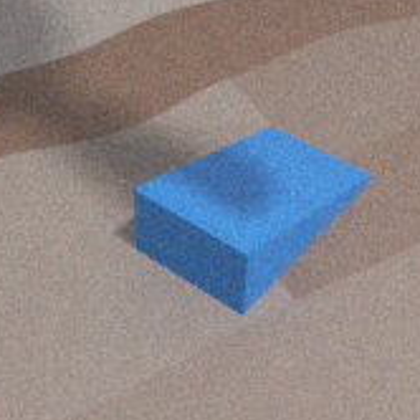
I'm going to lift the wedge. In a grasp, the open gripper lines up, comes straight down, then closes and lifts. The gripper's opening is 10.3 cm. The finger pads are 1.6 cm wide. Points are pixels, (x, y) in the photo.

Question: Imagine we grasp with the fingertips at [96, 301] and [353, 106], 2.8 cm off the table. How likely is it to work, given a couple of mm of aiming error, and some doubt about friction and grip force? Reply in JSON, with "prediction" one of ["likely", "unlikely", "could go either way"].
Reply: {"prediction": "unlikely"}
